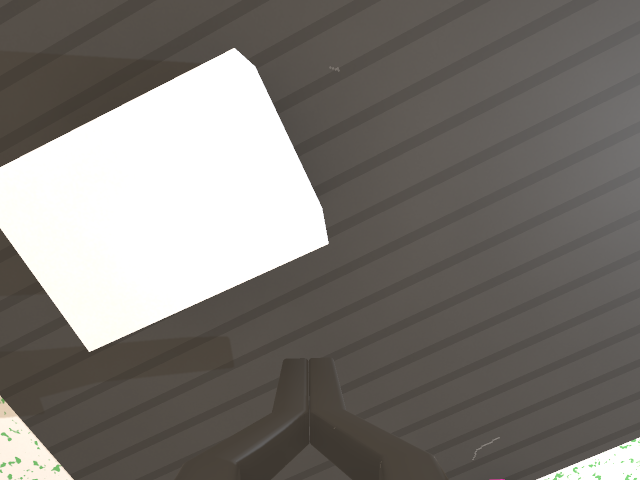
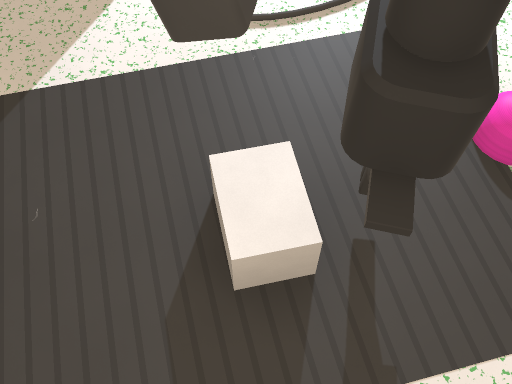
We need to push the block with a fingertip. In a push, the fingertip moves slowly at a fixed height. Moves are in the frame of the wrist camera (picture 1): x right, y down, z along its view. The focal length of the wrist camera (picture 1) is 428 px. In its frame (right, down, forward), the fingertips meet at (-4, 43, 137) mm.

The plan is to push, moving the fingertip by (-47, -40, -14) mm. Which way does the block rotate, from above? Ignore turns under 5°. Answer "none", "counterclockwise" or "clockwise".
clockwise
